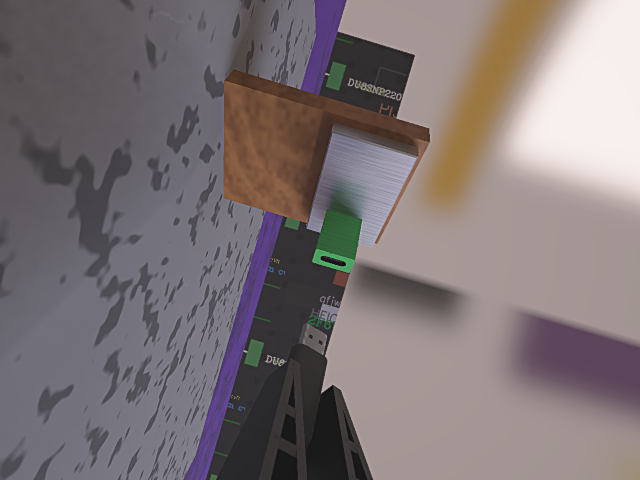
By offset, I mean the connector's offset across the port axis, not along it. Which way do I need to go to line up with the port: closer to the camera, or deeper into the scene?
Closer to the camera.

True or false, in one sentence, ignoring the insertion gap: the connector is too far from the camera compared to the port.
True, it is too far from the camera.

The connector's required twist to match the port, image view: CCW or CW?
CCW

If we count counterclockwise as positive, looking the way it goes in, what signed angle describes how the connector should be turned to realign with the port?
27.8°
